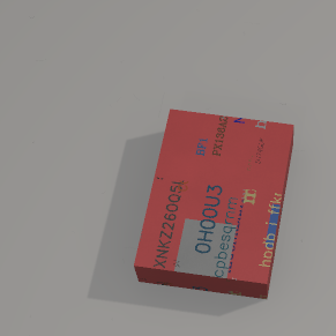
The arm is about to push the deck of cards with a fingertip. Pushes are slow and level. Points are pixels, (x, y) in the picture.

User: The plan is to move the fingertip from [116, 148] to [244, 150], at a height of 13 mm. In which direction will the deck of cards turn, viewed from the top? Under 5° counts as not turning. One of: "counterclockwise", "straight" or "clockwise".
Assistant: clockwise
